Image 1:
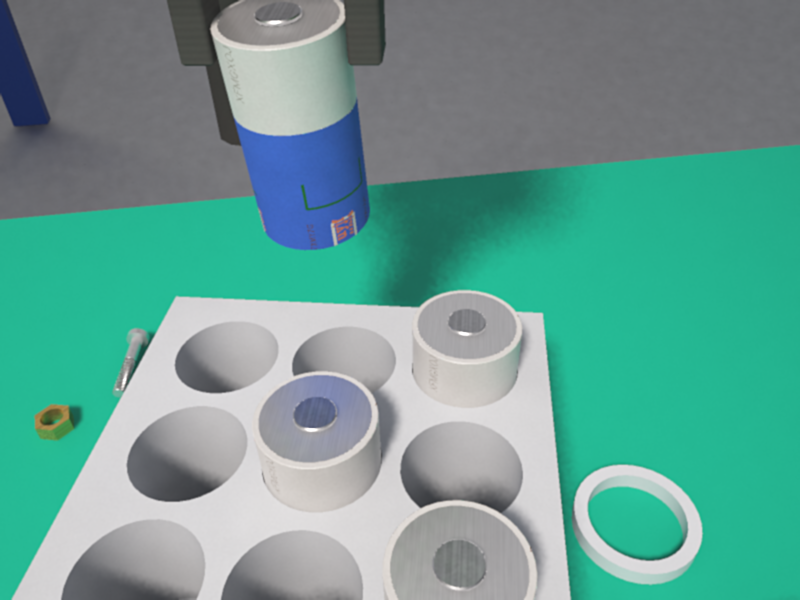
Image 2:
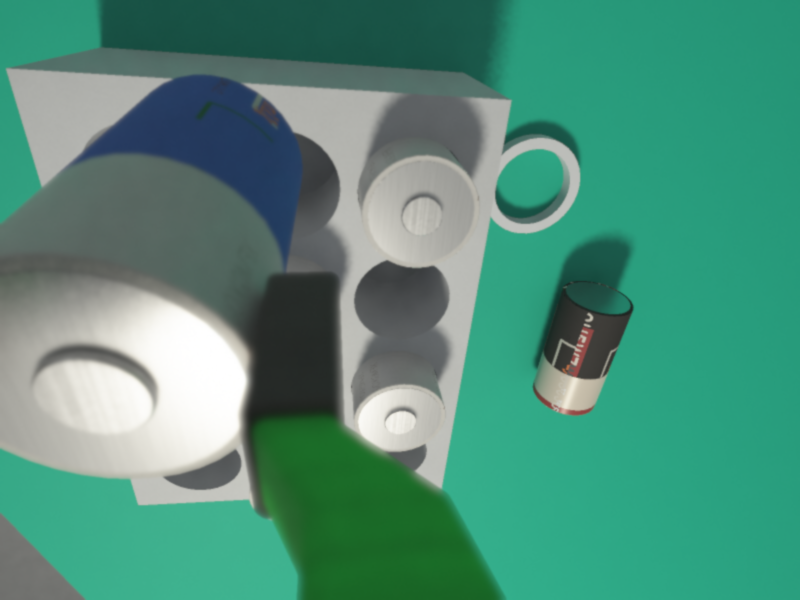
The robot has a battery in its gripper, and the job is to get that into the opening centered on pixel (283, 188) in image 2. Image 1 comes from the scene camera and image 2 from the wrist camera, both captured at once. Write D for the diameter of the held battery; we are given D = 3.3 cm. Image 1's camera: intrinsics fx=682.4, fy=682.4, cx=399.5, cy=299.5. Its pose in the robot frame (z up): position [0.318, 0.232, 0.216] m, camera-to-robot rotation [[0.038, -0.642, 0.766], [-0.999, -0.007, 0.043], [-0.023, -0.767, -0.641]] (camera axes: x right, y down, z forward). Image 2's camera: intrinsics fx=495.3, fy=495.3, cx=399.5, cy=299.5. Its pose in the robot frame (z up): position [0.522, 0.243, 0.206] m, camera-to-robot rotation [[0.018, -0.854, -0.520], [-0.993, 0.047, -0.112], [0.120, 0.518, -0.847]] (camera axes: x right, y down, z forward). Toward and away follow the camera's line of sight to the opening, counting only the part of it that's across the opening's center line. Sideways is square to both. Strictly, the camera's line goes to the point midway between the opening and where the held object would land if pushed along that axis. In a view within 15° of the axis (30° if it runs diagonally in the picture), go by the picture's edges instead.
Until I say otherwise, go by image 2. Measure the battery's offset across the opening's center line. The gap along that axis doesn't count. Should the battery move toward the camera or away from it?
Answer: away

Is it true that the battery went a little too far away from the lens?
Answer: No

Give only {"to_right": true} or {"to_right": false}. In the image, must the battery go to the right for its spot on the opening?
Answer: {"to_right": true}

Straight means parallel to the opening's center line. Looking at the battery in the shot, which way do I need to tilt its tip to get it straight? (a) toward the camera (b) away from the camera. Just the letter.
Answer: b
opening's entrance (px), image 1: (344, 361)
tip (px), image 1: (316, 215)
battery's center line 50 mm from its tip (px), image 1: (287, 60)
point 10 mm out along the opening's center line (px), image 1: (341, 338)
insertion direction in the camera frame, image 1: [0.02, 0.77, 0.64]
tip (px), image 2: (219, 161)
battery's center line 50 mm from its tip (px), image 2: (135, 321)
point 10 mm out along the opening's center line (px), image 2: (280, 199)
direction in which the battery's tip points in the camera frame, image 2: [-0.08, -0.61, 0.79]
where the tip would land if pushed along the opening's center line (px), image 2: (248, 117)
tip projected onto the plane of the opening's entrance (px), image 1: (328, 319)
